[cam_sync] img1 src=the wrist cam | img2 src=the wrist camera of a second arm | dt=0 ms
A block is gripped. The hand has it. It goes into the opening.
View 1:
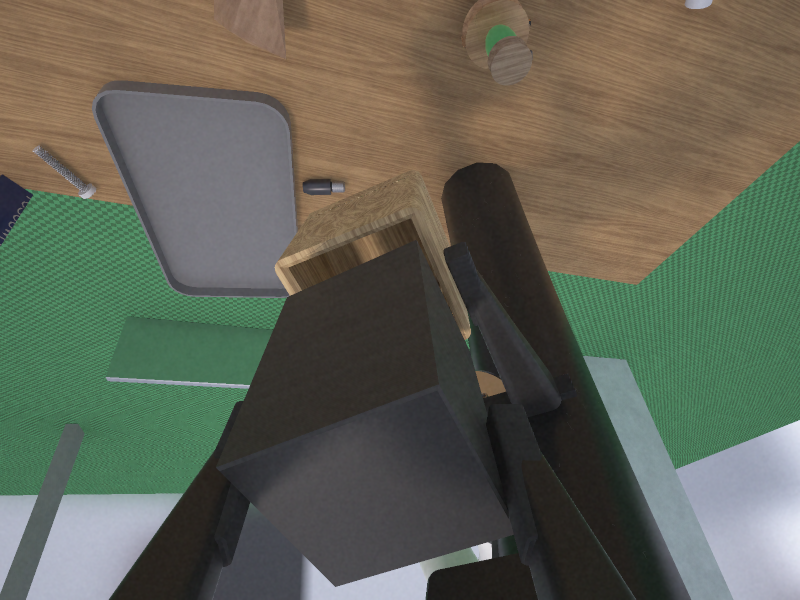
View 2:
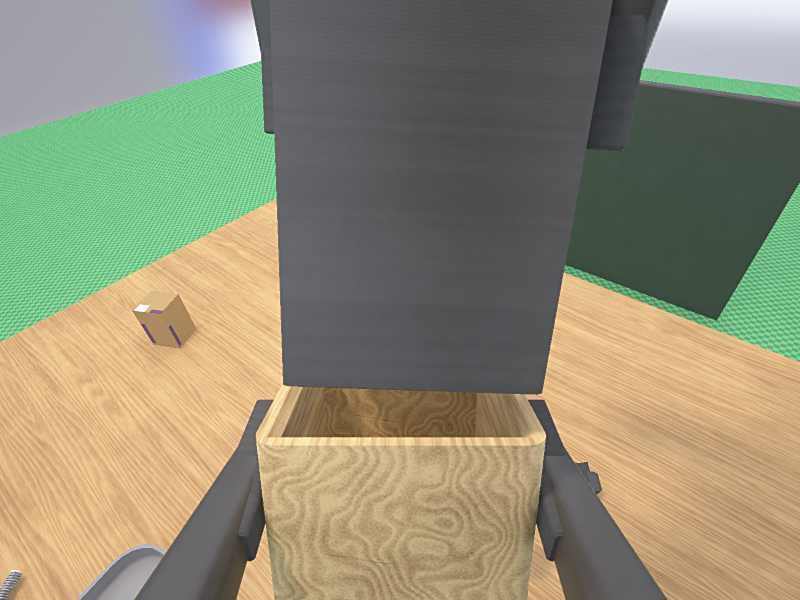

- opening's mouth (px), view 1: (376, 301)
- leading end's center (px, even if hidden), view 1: (382, 323)
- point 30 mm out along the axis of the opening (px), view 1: (368, 345)
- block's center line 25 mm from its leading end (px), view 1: (381, 365)
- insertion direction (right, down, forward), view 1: [0.03, -0.49, 0.87]
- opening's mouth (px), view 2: (400, 375)
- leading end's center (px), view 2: (408, 339)
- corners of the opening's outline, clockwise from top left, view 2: (321, 338), (480, 338), (522, 432), (278, 432)
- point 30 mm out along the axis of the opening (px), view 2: (400, 265)
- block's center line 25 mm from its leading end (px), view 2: (414, 241)
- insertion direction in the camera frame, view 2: [0.00, 0.95, 0.30]
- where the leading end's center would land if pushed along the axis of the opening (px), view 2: (408, 382)
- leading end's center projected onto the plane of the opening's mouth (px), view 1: (384, 307)
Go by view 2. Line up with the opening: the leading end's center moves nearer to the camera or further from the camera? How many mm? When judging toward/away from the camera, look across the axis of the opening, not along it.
4 mm further
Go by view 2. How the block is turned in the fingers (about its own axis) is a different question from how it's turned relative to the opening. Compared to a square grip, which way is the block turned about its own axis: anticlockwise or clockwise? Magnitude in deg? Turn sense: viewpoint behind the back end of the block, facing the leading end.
27° anticlockwise
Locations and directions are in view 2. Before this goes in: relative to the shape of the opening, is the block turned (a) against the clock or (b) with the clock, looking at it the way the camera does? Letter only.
a
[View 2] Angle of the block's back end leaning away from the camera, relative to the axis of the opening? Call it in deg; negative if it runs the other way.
-1
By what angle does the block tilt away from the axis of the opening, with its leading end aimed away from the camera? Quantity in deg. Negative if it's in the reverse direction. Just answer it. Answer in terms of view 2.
1
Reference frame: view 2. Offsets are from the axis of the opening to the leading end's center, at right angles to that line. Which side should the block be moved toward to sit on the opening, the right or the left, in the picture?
left
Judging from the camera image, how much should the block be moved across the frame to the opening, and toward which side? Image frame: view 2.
2 mm toward the left
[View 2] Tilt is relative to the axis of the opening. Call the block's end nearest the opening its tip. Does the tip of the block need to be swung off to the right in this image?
Yes.
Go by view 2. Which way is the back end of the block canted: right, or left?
It's canted right.
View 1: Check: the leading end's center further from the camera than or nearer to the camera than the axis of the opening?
further
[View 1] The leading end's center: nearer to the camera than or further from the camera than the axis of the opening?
further
